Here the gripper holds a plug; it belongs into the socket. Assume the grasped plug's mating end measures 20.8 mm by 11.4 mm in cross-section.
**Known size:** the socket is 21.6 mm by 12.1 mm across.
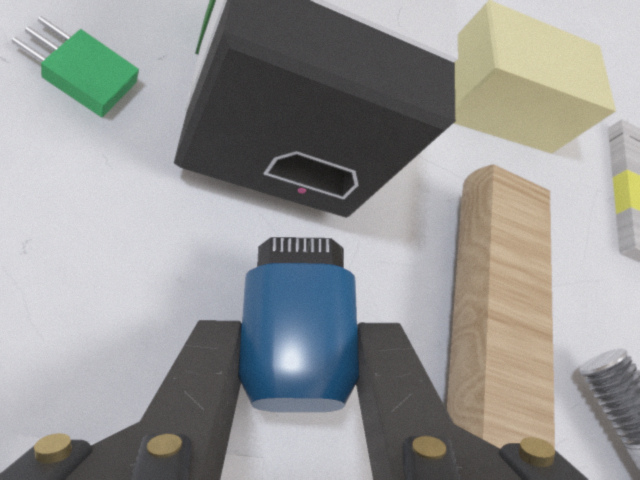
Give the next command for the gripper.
Swing the plug's tail end 5.2 deg left and 3.7 deg to the far side, pivoting on its tip. Twist it 22.1 deg clockwise, as seen from its tail end. Shift the plug 1.3 mm right and 3.5 mm to the near side. Then guide it straight in.
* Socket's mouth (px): (315, 174)
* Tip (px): (301, 248)
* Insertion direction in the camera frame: [0.10, -0.89, 0.44]
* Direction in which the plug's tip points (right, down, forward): [0.00, -0.87, 0.49]
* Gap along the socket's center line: 19.4 mm
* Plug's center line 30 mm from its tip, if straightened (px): (286, 370)
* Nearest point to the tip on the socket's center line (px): (307, 242)
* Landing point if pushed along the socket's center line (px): (309, 181)
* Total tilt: 6.4 deg
